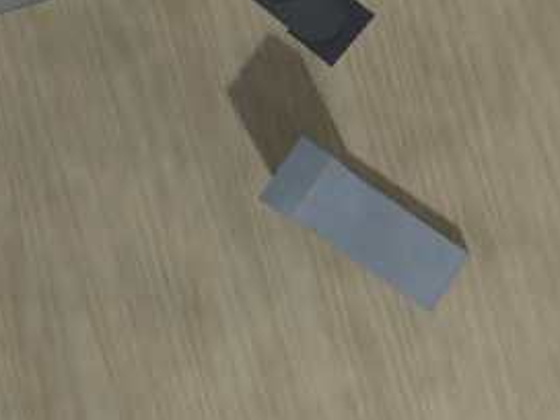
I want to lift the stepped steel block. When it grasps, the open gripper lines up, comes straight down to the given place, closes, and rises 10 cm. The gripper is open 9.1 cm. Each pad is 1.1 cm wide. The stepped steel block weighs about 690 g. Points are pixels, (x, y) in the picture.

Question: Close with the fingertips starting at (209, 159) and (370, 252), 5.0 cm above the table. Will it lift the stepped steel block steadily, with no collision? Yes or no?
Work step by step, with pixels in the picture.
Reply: Way in: clear.
The fingers overlap it by 1.9 cm from their tips.
Width at the pads: 1.8 cm
Once gripped, the pads press on it head-on.
Weight: about 690 g
Center of mass: (353, 217), 2.7 cm horizontally from the middle of where it's gripped
The pads can hold that.
Answer: Yes
